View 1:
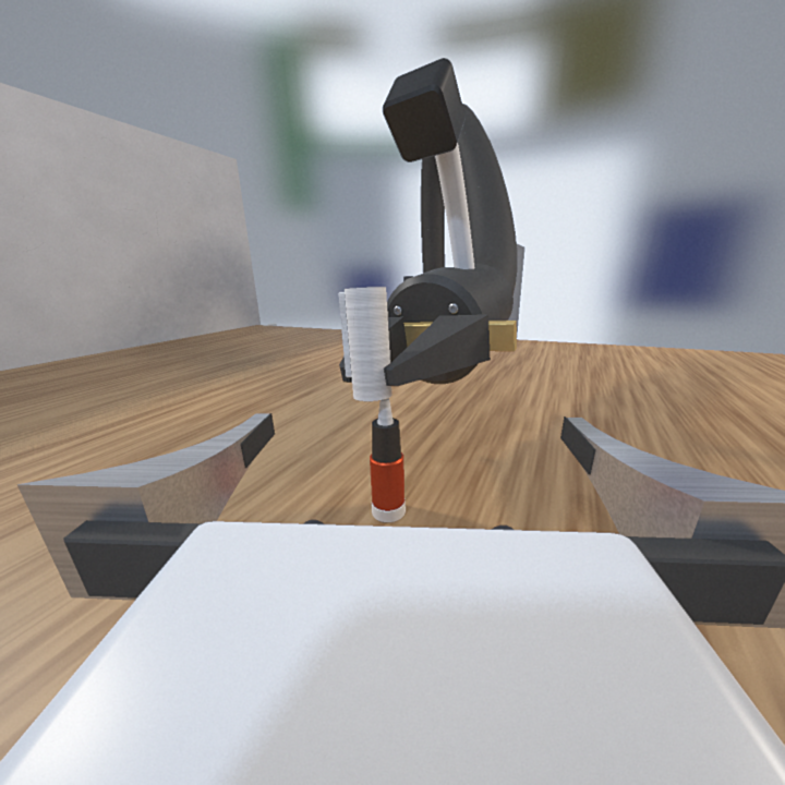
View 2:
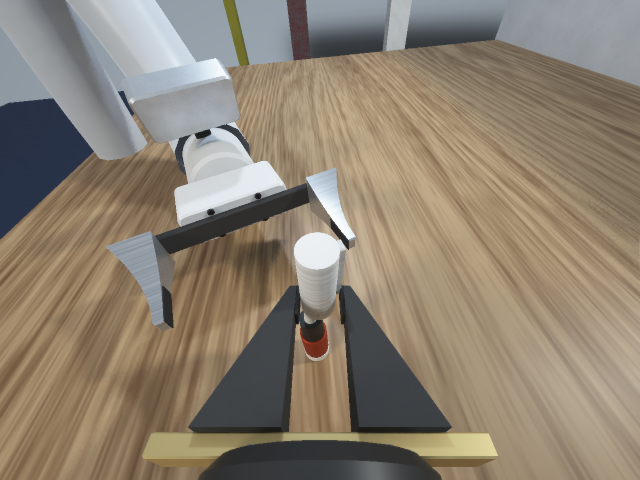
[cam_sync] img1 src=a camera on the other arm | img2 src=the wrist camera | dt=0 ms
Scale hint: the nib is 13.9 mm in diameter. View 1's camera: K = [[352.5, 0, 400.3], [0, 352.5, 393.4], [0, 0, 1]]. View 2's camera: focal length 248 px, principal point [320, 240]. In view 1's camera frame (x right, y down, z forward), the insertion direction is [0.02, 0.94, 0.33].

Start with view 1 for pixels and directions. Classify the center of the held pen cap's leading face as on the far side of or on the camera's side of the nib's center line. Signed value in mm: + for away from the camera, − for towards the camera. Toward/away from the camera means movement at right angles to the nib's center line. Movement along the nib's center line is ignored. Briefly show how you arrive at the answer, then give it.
View 1: lower end at [372, 396], nib at [384, 399]
View 2: lower end at [318, 304], nib at [308, 308]
Let g be the gap along the axis, d the offset away from view 1's camera, and s the offset to the right in view 1
s ≈ -5.1 mm
In view 1 it looks 1.4 mm out along the axis: 0.94 g + 0.34 d + 0.01 s = 1.4
In view 2 it looks 0.8 mm out along the axis: 0.46 g - 0.83 d - 0.32 s = 0.8
Solving: g = 1.0 mm, d = 1.5 mm
Answer: 1.5
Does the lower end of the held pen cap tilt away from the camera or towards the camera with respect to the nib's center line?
Towards
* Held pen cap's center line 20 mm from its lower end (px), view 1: [369, 351]
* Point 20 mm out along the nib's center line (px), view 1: [383, 354]
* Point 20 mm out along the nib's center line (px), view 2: [303, 287]
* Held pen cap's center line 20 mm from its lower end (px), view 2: [317, 284]
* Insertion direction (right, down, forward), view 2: [0.07, 0.67, 0.74]
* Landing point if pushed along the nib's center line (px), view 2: [318, 304]
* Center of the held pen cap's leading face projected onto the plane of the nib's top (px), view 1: [373, 398]
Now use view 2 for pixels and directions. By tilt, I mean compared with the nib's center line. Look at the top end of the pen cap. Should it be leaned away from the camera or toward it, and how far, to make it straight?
Away from the camera, 3 degrees
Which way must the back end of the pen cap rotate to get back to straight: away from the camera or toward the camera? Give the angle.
Away from the camera, 3°
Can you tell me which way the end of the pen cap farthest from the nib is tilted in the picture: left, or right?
Right
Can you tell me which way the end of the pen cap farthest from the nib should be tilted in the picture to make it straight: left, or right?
Left
